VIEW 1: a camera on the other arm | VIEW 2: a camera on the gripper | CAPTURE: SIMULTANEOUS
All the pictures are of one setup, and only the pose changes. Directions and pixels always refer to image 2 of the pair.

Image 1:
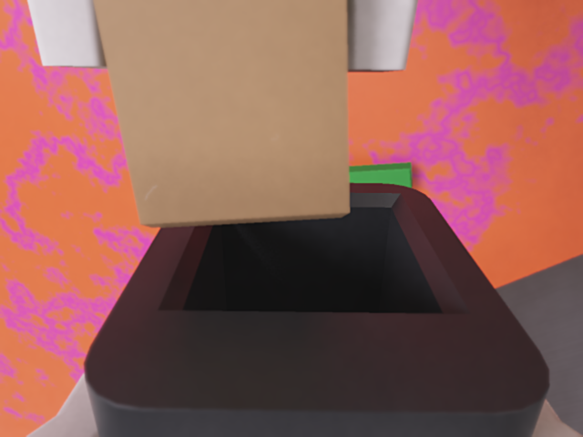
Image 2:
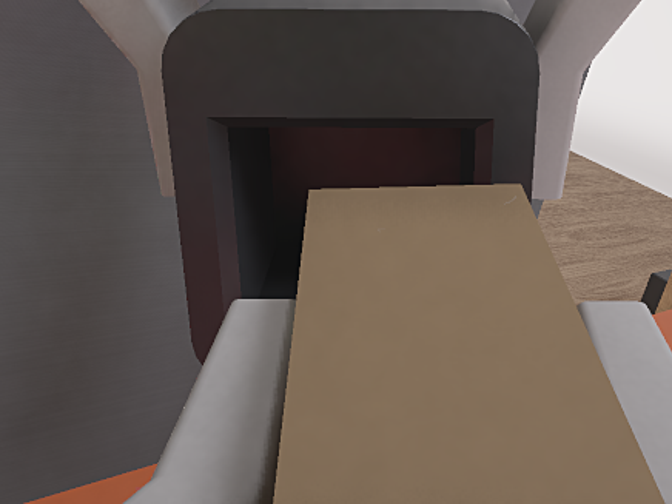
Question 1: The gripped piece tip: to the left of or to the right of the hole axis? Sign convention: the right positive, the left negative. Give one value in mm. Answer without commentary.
+8.0
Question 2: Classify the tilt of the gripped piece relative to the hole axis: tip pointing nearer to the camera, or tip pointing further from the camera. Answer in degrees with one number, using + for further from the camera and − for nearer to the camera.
-3
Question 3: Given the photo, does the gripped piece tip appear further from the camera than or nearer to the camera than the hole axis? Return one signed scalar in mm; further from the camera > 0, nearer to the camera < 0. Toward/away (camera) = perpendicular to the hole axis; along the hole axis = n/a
-1.4
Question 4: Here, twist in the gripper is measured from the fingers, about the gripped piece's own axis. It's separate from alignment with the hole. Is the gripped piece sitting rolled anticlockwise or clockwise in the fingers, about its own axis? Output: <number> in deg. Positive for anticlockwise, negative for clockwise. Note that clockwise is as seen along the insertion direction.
0
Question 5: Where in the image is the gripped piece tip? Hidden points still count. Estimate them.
(414, 271)
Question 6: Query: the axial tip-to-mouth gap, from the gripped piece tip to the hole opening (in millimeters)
7.7

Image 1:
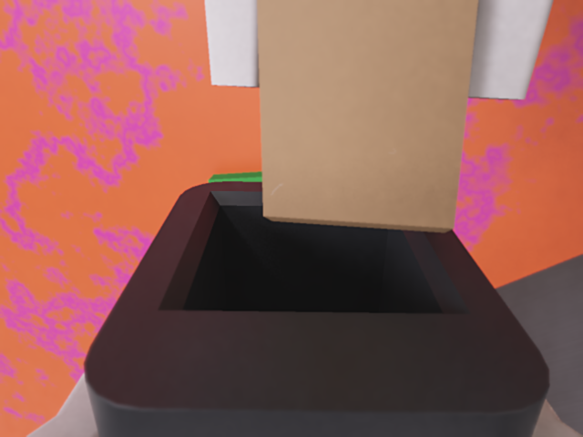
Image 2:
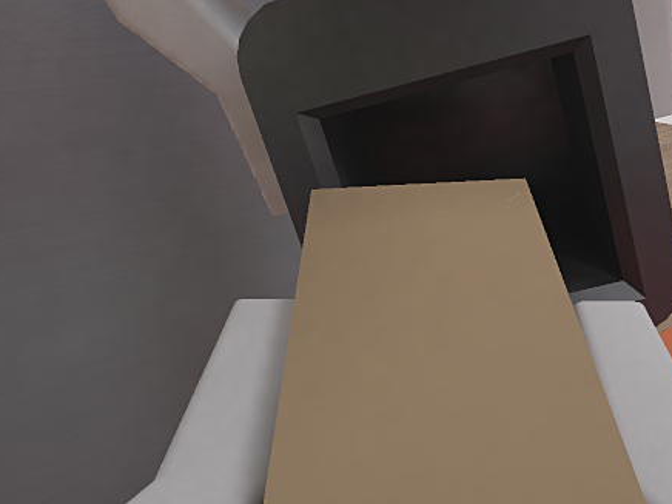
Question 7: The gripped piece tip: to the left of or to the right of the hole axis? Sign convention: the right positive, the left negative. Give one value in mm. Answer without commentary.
-7.3
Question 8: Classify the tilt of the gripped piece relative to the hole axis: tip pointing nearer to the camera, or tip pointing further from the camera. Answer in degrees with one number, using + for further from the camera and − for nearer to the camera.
-7
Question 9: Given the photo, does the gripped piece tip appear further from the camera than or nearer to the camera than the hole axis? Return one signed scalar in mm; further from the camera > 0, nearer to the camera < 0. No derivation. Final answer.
+5.2
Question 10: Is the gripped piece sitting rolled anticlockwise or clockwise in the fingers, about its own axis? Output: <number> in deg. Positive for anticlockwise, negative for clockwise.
+2
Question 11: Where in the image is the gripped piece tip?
(421, 267)
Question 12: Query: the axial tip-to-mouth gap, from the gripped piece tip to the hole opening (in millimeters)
4.1
